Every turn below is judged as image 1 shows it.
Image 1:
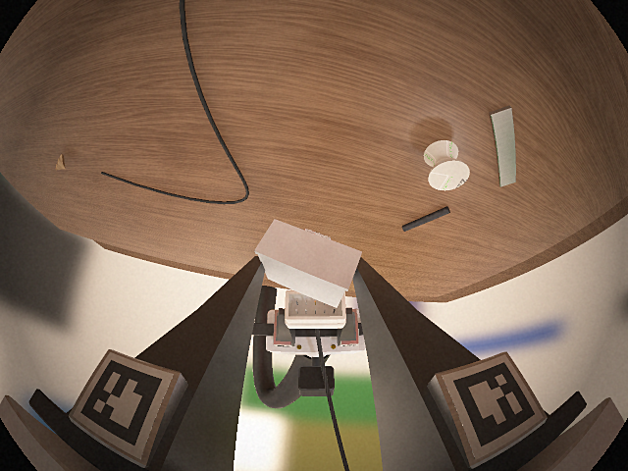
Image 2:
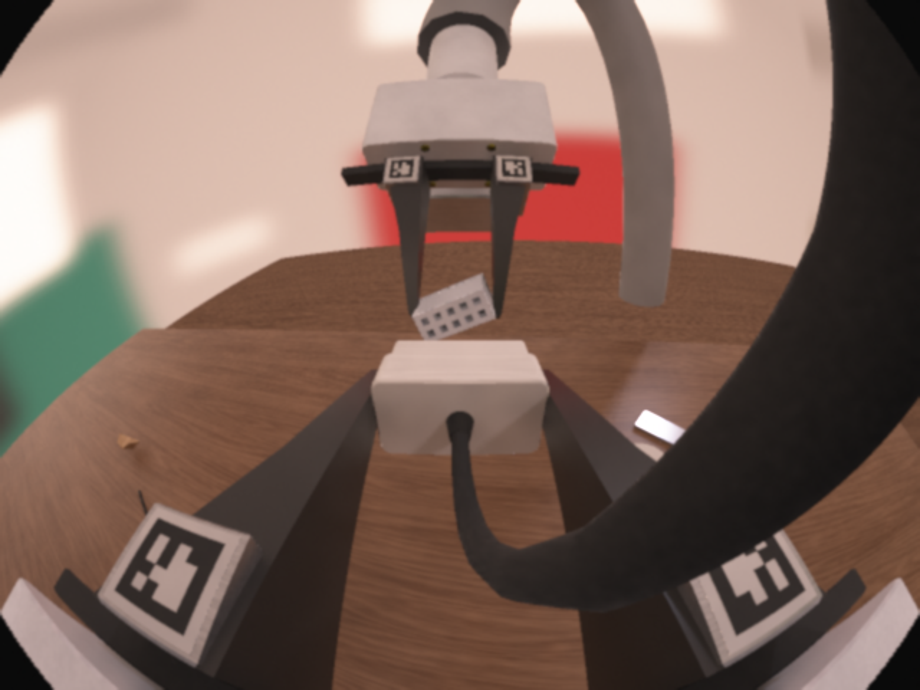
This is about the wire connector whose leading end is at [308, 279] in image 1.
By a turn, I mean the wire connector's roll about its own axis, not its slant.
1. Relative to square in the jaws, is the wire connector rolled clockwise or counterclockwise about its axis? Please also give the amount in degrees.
Clockwise, 23 deg
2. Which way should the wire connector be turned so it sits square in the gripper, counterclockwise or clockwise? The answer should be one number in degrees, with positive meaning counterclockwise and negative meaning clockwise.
+23
